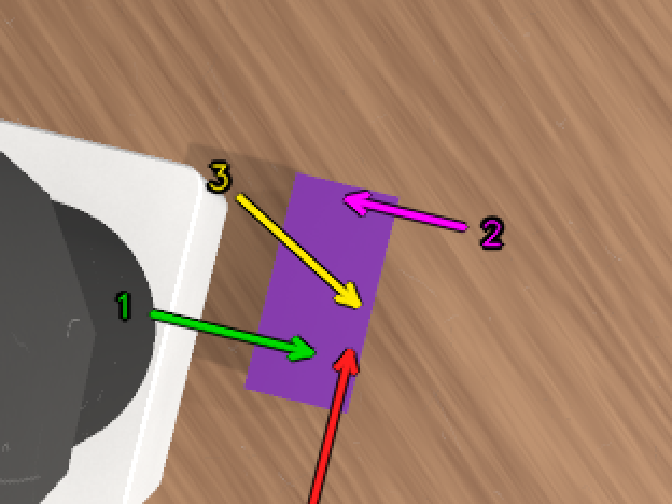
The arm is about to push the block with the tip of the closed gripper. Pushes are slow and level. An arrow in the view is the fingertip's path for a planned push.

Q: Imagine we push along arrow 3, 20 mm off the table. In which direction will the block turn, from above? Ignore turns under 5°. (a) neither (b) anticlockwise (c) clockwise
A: c
